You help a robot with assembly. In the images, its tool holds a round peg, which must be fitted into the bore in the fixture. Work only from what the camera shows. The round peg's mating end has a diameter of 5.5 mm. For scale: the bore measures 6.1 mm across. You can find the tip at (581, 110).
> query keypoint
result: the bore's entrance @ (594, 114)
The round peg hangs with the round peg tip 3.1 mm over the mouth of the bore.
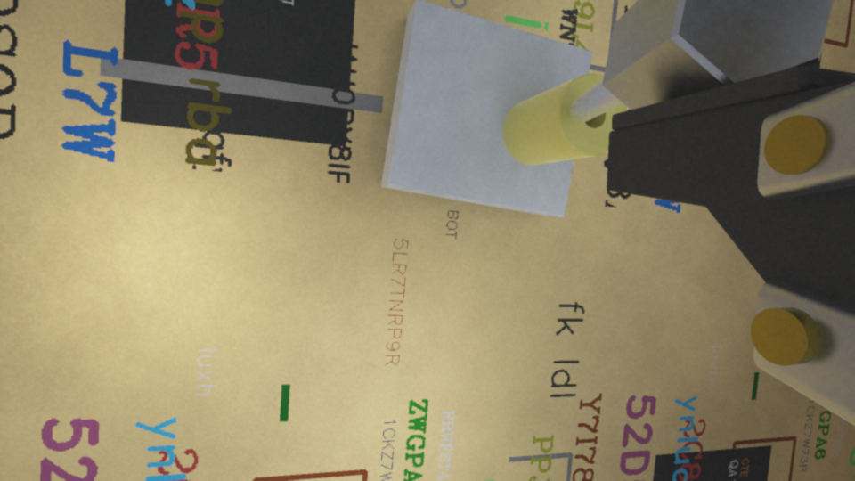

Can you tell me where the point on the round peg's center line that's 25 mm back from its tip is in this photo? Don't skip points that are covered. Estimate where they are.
(624, 84)

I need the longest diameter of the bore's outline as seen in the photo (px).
27

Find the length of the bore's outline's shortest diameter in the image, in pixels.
23

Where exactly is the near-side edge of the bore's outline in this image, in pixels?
(583, 118)

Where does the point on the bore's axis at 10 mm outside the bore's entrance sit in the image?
(623, 106)

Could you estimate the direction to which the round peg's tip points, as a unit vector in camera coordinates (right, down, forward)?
[0.04, -0.10, 0.99]

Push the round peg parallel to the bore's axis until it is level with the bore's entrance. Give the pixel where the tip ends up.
(574, 112)

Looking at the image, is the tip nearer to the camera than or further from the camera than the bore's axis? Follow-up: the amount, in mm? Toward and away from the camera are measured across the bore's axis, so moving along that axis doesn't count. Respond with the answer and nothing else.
5 mm nearer

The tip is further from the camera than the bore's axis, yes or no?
no

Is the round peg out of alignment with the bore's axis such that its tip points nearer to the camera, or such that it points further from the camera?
further
